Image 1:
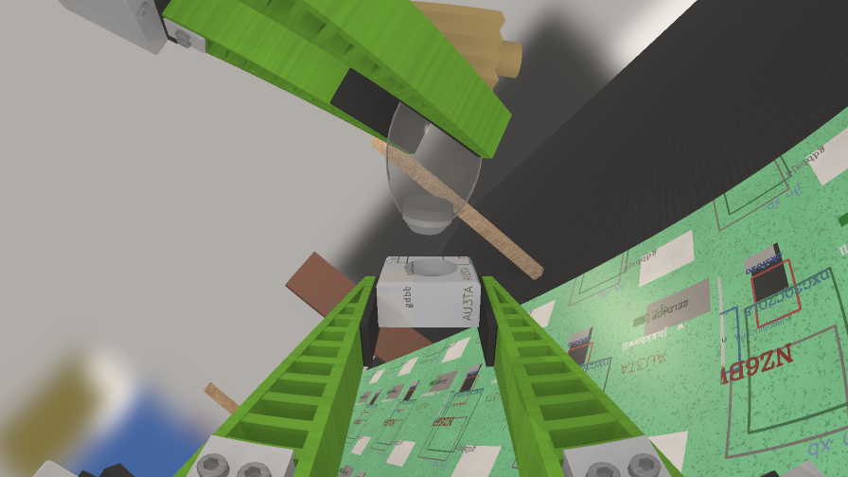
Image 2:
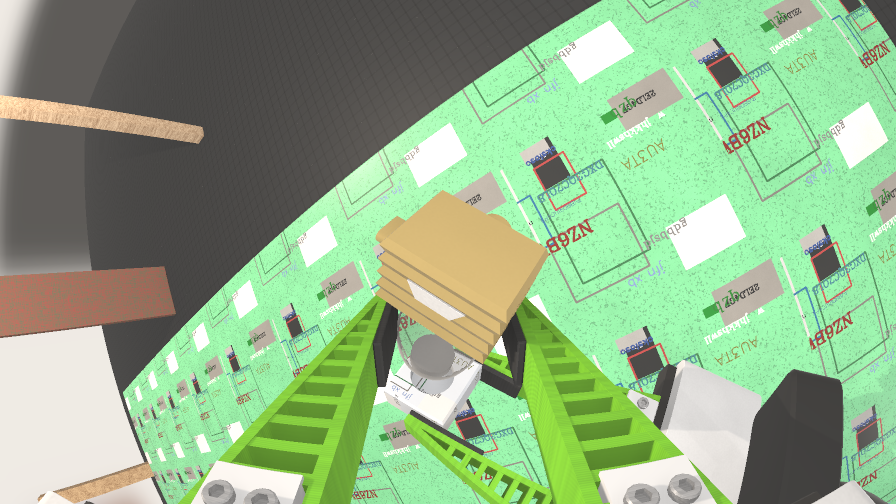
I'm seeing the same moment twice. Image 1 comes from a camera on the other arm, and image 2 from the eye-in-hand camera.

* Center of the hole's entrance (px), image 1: (431, 267)
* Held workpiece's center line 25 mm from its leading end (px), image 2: (440, 333)
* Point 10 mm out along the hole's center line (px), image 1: (431, 240)
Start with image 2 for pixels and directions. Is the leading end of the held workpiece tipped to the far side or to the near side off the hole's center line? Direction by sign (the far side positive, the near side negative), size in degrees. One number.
1
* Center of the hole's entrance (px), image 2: (432, 374)
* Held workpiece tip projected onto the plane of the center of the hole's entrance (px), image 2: (431, 378)
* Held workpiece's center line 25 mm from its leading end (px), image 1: (433, 158)
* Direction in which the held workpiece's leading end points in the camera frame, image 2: [-0.20, 0.68, 0.71]
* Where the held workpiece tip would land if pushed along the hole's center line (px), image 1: (426, 267)
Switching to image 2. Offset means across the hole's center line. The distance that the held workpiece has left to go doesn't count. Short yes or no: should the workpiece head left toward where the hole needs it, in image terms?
No
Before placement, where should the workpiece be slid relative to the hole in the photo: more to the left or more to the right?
It should be slid more to the right.
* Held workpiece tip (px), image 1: (426, 228)
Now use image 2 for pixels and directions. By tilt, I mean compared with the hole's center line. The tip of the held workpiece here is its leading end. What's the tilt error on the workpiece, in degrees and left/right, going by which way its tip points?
11° left
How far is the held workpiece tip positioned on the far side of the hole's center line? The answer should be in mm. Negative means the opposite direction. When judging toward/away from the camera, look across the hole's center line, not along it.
-1.8
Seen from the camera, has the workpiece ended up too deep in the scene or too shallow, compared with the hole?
Too shallow
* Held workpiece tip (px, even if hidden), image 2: (429, 363)
